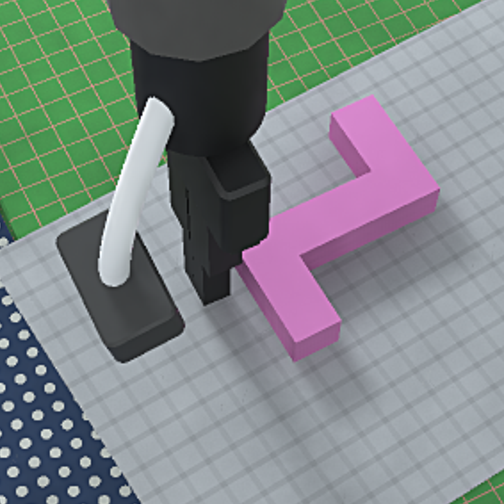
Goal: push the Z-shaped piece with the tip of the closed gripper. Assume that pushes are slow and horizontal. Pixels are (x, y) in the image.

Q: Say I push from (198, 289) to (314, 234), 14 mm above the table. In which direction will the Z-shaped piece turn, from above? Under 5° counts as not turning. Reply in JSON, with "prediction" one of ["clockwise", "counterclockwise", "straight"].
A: {"prediction": "straight"}

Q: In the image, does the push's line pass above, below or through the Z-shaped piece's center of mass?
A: Through it

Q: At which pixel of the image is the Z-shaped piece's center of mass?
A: (334, 223)

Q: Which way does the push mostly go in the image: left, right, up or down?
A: right
